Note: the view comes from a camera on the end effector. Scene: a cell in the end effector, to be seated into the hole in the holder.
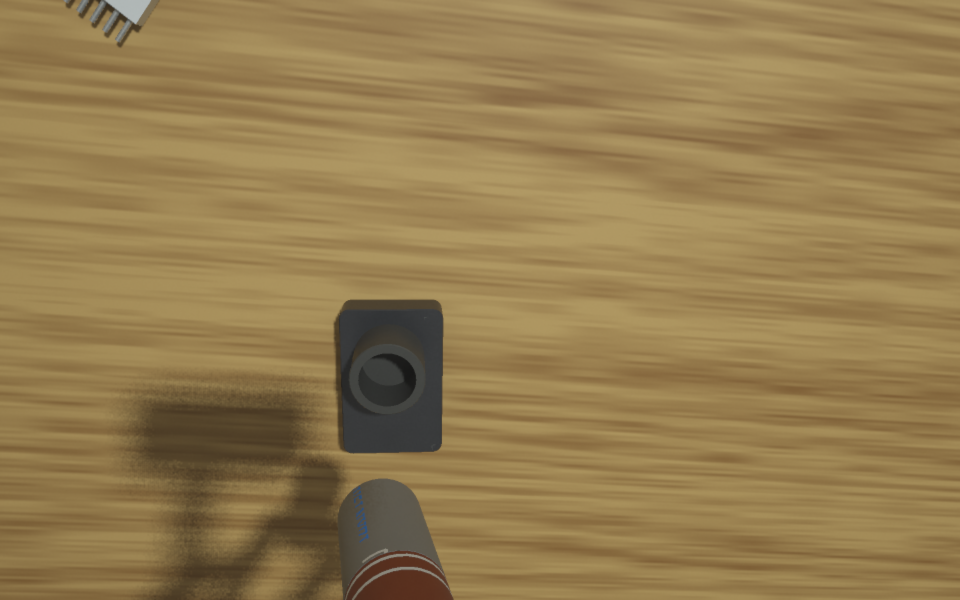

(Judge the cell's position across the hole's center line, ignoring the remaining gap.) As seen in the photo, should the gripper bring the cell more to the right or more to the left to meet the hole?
It should bring it more to the left.
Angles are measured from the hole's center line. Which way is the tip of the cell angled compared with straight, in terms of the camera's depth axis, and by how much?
Away from the camera, 9°
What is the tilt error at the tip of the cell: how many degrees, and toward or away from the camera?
9° away from the camera
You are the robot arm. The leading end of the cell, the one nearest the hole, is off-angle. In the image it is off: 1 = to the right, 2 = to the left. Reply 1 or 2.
2
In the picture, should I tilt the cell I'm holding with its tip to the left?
No
